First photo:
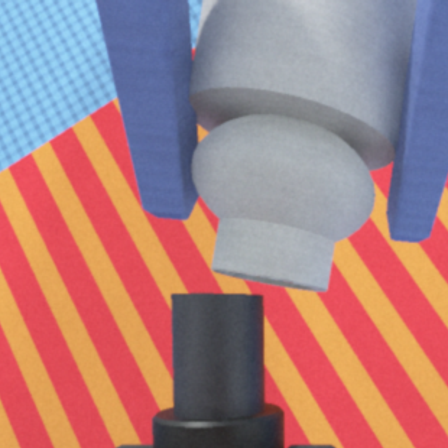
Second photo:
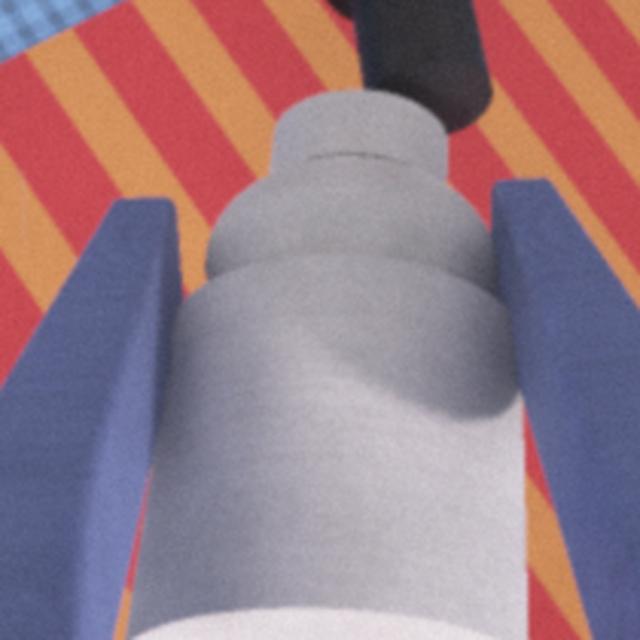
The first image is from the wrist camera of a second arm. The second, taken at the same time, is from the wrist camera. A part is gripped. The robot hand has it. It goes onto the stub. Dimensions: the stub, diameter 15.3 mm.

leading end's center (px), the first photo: (270, 281)
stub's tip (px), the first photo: (218, 294)
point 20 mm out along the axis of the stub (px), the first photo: (216, 177)
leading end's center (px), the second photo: (360, 140)
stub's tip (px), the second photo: (430, 101)
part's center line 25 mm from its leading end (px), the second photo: (348, 332)
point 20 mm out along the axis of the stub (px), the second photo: (457, 245)
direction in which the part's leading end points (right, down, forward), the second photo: [0.01, -0.79, 0.62]
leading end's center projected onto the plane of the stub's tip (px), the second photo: (358, 123)
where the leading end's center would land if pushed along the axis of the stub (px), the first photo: (270, 295)
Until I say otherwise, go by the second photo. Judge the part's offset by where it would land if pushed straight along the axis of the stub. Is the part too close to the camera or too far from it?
Too far
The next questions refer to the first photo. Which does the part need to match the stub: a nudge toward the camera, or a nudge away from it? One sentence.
It needs a nudge toward the camera.
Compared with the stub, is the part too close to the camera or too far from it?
Too far
